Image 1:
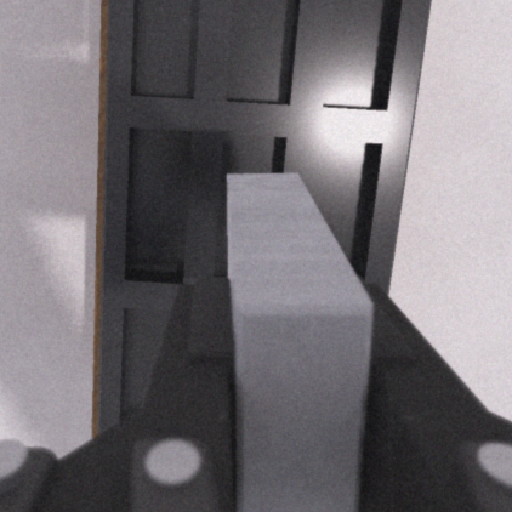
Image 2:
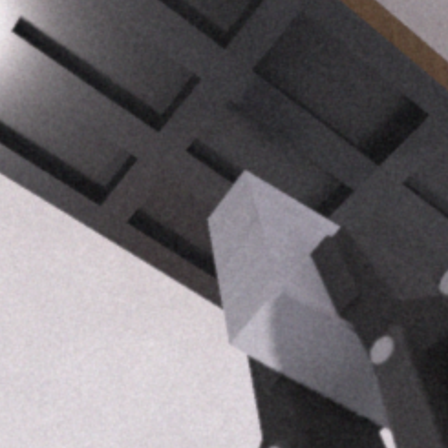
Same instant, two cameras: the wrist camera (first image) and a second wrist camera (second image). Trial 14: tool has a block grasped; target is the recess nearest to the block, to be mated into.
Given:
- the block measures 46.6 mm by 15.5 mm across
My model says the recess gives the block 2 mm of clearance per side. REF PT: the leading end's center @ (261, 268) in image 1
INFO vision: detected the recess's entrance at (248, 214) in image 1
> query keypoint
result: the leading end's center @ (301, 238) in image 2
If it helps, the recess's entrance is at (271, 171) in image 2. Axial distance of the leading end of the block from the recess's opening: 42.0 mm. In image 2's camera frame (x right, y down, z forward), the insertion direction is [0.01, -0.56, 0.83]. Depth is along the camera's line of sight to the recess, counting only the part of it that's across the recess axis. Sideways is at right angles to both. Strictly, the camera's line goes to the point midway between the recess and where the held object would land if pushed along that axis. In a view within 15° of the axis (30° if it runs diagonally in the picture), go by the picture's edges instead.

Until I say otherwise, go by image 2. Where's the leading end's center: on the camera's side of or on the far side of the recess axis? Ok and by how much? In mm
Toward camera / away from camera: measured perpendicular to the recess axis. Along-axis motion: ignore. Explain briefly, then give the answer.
Image 2: leading end at (301, 238), recess at (271, 171)
Image 1: leading end at (261, 268), recess at (248, 214)
Let g be the gap along the axis, d the offset away from image 2's camera, and s the offset to the right in image 2
s ≈ -0.5 mm
In image 2 it looks 18.7 mm out along the axis: 0.46 g + 0.89 d = 18.7
In image 1 it looks 12.8 mm out along the axis: 0.29 g - 0.7 d - 0.65 s = 12.8
Solving: g = 41.7 mm, d = -0.5 mm
So: Camera's side, 0.5 mm
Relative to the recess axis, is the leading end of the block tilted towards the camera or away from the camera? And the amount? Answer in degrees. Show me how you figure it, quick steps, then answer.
If it were straight, the block would be seen about 33° from end-on
It's seen about 29° from end-on
Its tail end leans 33 - 29 = 4° towards the camera, so its leading end points away from the camera
So: Away, 4°
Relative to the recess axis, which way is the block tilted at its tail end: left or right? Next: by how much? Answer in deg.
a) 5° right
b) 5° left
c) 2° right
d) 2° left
d
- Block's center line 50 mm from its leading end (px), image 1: (291, 434)
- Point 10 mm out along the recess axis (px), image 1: (251, 223)
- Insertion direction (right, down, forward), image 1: [0.04, -0.19, 0.98]
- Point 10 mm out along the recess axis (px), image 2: (278, 185)
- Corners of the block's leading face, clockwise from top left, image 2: (245, 172), (390, 259), (353, 299), (211, 217)
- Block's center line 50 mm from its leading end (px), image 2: (347, 353)
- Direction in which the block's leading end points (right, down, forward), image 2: [0.07, -0.52, 0.85]
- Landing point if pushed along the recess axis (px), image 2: (268, 170)
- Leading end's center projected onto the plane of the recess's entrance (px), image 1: (248, 217)
